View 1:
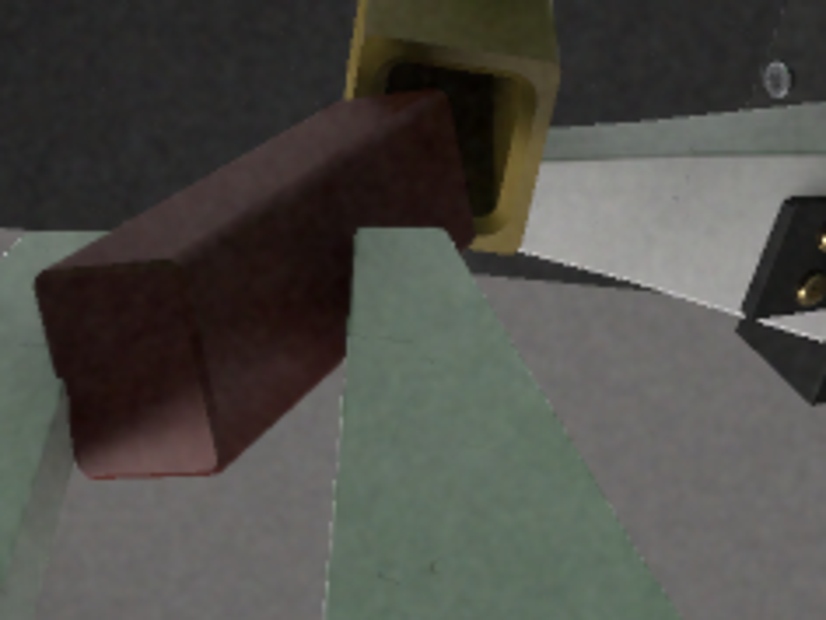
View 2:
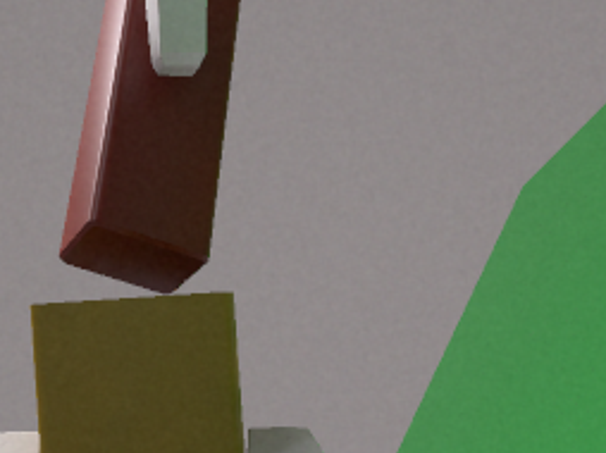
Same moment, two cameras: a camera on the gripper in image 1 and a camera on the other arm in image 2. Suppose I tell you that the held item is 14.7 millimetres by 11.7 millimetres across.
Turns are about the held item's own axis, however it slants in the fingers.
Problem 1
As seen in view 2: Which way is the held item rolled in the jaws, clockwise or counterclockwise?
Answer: clockwise
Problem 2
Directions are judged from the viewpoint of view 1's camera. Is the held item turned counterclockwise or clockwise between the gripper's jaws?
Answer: counterclockwise
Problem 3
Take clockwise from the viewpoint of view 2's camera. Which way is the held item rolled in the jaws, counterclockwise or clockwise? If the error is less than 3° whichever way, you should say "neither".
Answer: clockwise
